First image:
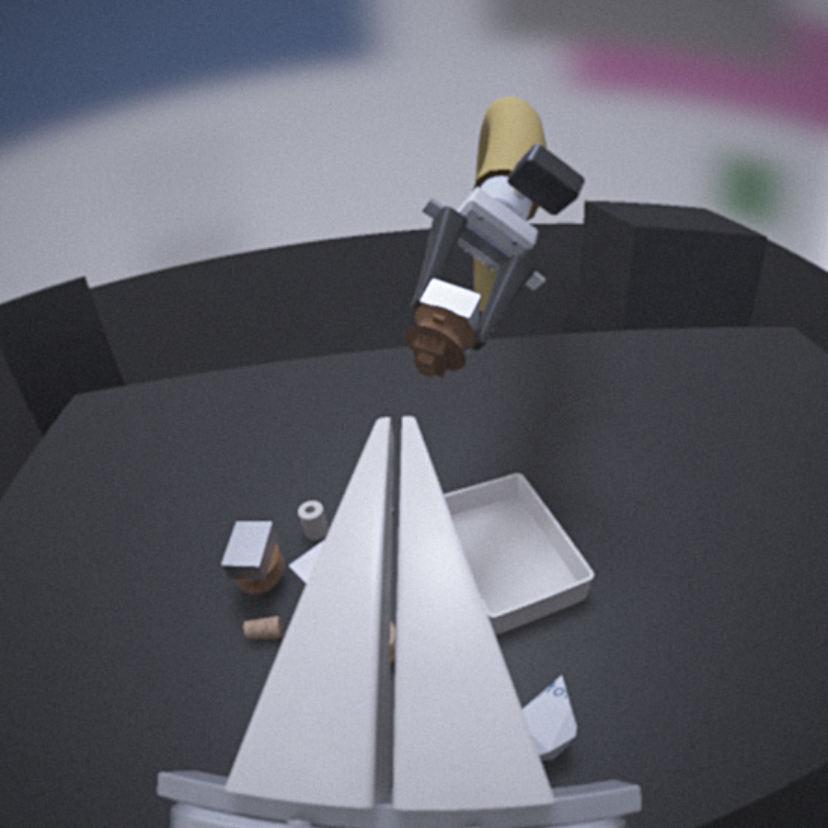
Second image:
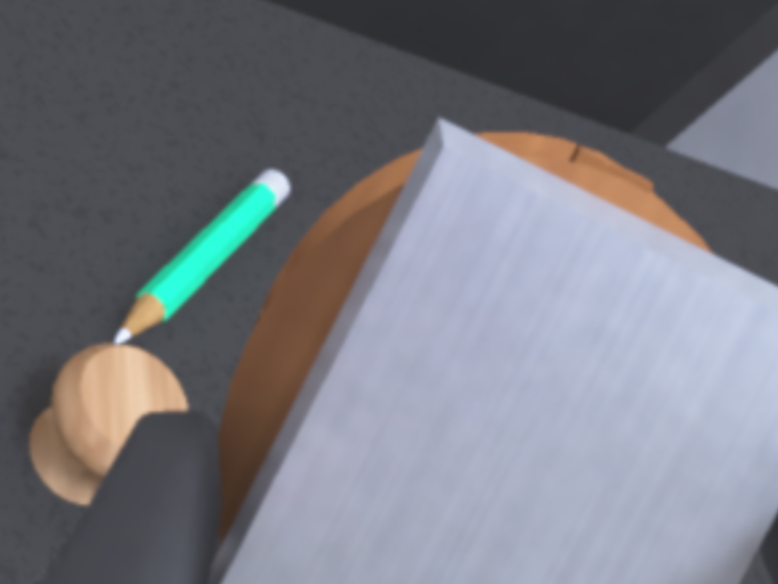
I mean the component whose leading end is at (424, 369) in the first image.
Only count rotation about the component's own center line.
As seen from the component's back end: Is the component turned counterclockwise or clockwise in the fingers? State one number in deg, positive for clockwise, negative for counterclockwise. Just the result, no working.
28
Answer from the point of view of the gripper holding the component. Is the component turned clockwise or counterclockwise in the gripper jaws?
Clockwise
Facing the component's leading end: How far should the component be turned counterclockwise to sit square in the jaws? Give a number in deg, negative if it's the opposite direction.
-28
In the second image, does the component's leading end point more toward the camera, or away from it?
Away
